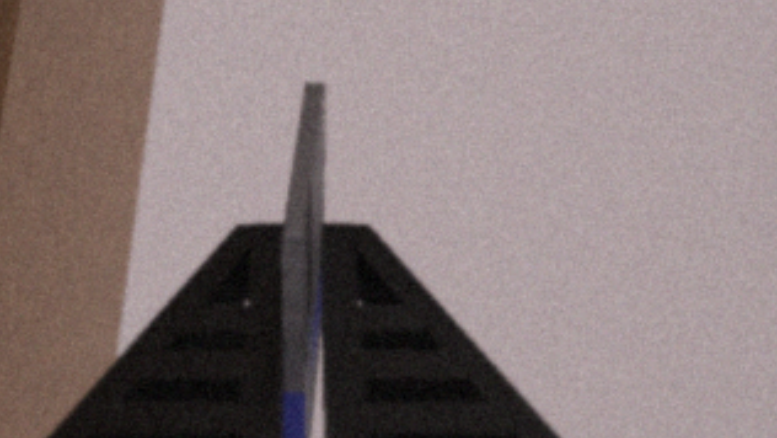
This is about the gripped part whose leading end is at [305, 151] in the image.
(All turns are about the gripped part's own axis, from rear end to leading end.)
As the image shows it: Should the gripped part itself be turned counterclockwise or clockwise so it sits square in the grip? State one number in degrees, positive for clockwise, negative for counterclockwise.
-5
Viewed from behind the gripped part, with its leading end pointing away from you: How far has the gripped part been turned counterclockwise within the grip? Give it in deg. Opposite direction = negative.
+5
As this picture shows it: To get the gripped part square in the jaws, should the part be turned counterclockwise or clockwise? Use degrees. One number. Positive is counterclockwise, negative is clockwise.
+5
